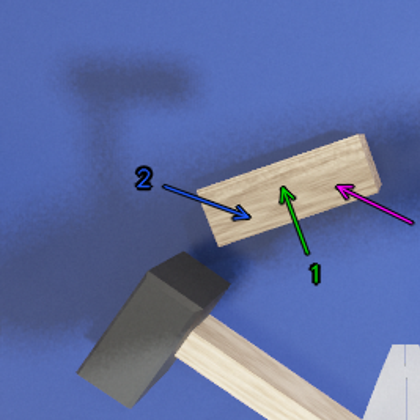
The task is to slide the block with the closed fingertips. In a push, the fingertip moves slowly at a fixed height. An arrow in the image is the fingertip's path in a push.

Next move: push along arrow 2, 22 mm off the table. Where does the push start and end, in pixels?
From (164, 186) to (247, 216)

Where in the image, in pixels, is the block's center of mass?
(295, 186)

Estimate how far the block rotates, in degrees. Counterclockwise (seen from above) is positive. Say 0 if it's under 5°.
14
